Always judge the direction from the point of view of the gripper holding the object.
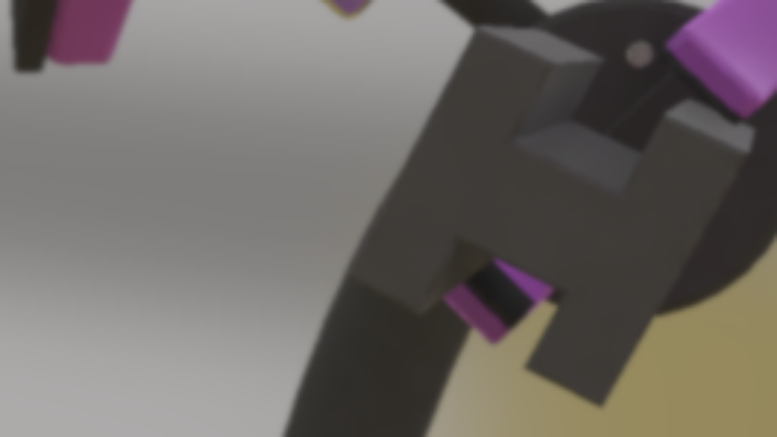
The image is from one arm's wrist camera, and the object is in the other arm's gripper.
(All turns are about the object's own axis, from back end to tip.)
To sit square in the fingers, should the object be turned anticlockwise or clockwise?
Anticlockwise
